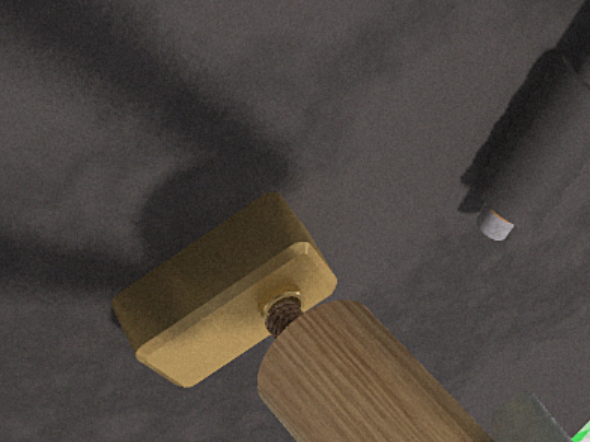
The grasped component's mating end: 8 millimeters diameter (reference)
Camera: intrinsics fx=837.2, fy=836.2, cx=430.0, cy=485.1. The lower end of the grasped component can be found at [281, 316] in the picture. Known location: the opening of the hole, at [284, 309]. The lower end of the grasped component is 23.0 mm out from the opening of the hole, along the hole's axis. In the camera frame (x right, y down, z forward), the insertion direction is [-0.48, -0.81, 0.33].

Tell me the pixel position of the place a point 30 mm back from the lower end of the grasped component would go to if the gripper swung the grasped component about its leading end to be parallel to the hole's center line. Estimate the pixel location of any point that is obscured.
[347, 435]
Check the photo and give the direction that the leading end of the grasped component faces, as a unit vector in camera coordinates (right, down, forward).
[-0.61, -0.69, 0.39]
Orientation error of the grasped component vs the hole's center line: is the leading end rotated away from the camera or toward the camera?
Away
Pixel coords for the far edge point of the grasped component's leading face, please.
[287, 326]
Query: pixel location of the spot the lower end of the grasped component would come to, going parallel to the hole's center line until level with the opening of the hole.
[235, 234]
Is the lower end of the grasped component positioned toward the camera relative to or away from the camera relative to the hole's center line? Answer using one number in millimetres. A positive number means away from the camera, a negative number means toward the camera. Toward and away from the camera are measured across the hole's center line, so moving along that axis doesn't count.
-31.8
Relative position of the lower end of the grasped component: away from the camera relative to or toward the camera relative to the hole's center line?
Toward
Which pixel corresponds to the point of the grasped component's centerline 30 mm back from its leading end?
[368, 414]
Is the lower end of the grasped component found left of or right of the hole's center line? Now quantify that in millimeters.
Left, 1.4 mm
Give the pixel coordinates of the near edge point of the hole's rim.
[279, 299]
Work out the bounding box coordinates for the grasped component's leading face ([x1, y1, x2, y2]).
[264, 300, 297, 331]
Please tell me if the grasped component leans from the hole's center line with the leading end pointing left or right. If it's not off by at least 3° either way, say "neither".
Left
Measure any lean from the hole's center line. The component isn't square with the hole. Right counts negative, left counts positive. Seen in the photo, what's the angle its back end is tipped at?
-10.3°
